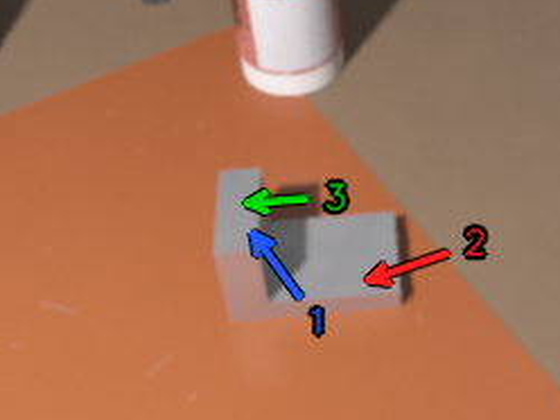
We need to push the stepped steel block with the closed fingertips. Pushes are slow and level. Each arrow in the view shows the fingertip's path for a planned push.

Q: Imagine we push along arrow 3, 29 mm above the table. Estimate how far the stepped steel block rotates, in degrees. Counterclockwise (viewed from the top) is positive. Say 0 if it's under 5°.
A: 20
